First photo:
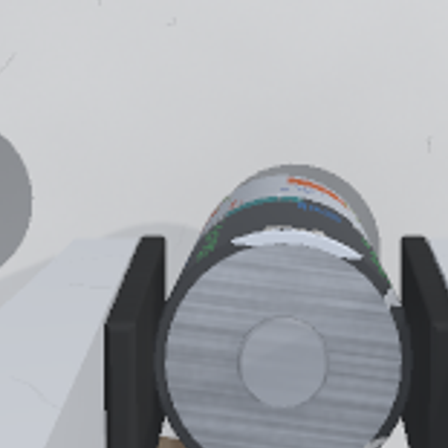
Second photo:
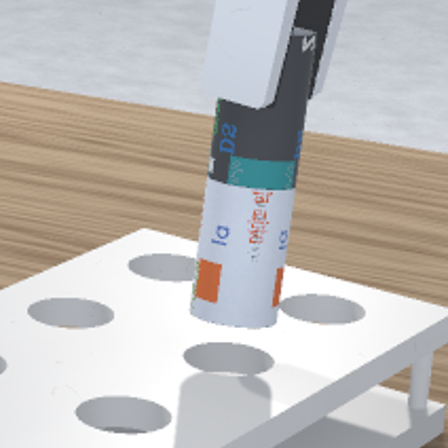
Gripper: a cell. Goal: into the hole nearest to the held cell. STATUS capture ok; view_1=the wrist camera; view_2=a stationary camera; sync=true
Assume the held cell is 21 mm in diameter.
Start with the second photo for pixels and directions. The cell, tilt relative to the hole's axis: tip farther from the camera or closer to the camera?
Closer

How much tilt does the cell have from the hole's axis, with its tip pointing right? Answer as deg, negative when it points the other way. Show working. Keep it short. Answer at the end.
Tip at (232, 318)
50 mm back along its center line: (260, 112)
If it were straight, that would be at (249, 117)
The difference has a component of 10.7 px right
At about 4.31 px/mm, that's 10.7 / 4.31 = 2.5 mm
Its tail end leans asin(2.5 / 50) = 3° that way, so its tip points left
=> -3
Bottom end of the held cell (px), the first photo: (283, 260)
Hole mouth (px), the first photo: (295, 249)
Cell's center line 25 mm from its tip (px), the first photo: (283, 287)
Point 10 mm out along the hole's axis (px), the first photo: (283, 258)
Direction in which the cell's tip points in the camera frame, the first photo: [0.00, 0.00, 1.00]
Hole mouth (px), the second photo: (228, 358)
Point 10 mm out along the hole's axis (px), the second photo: (231, 320)
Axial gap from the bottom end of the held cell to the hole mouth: 10.6 mm
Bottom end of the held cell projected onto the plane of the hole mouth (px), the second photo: (229, 358)
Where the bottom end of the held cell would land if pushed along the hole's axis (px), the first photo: (295, 251)

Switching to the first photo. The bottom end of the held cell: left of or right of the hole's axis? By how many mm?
0.0 mm
